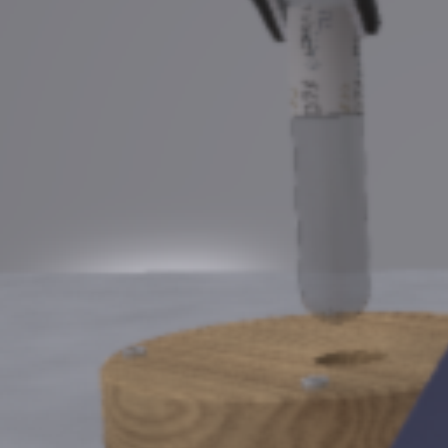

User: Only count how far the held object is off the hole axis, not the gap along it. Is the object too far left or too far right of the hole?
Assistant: left
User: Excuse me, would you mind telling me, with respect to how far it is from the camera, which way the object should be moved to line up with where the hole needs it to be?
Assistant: Farther from the camera
